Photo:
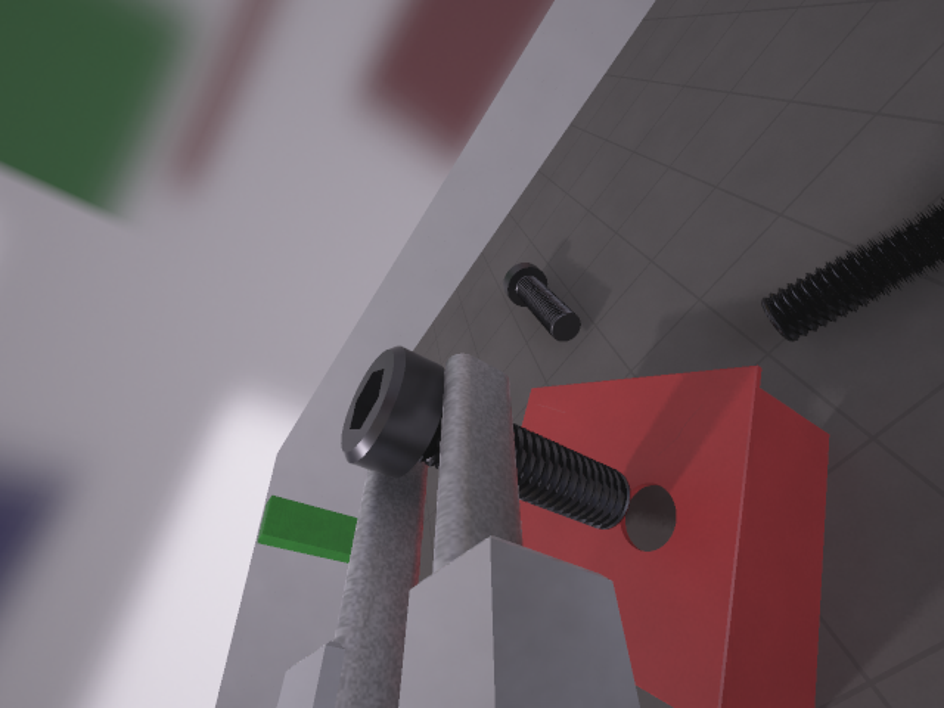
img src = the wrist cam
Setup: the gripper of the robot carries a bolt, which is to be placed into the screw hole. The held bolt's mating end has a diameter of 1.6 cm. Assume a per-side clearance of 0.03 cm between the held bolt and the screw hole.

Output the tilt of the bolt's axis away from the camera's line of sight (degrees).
44.7°
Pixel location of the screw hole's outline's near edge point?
(675, 527)
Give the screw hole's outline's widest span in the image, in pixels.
69 px
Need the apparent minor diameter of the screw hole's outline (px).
56 px
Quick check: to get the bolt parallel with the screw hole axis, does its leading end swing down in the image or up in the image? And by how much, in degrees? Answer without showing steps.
Up, 1.2°
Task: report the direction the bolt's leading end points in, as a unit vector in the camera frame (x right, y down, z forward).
[0.81, 0.41, 0.41]
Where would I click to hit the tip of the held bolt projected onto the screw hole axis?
(626, 508)
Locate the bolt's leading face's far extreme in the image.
(588, 492)
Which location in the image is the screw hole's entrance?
(646, 516)
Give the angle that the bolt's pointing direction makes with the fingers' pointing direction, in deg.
88.4°
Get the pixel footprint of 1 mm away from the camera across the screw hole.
3.4
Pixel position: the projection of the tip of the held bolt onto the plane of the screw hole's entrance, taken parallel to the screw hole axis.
(627, 506)
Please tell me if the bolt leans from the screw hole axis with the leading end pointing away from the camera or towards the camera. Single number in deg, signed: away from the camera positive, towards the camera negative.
-1.1
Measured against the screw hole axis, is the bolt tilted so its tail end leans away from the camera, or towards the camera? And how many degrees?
Away, 1.1°
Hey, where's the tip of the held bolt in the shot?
(607, 499)
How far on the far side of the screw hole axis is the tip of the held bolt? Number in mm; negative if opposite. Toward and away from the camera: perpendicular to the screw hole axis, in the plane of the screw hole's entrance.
6.6
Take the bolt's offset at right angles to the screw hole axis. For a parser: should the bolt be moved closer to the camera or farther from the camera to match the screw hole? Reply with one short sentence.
It should be moved closer to the camera.
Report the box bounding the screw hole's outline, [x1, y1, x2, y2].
[620, 482, 676, 551]
